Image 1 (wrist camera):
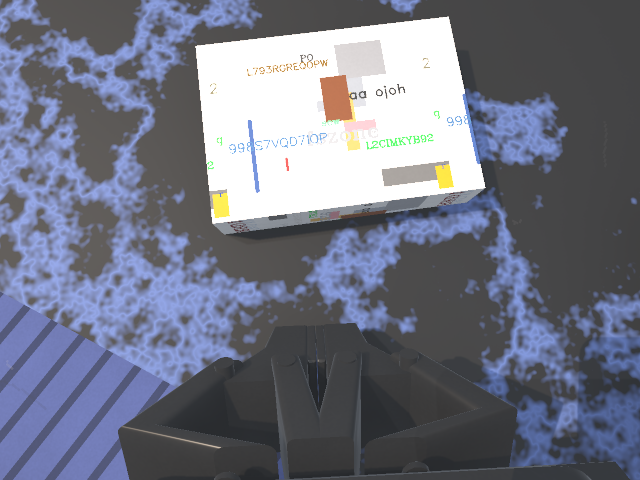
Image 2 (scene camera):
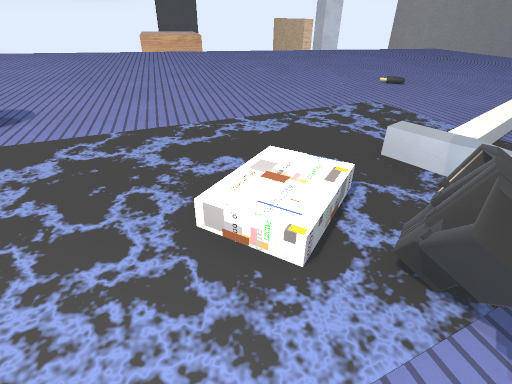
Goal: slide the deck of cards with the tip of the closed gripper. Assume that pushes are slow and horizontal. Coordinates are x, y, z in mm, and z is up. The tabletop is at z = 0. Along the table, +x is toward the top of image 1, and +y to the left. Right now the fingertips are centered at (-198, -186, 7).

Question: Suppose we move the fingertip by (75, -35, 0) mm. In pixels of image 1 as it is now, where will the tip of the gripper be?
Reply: (423, 123)

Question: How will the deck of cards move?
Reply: It slides, and turns counterclockwise by about 35° (seen from above).
